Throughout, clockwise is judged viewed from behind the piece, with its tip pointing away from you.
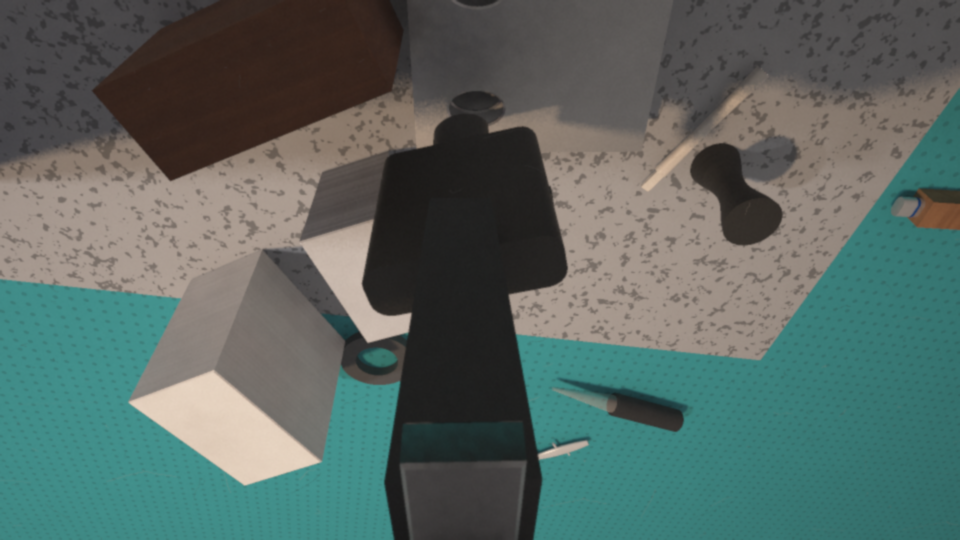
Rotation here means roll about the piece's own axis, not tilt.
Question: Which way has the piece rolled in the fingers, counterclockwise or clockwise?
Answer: Counterclockwise

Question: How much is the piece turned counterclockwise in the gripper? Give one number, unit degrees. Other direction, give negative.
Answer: 13
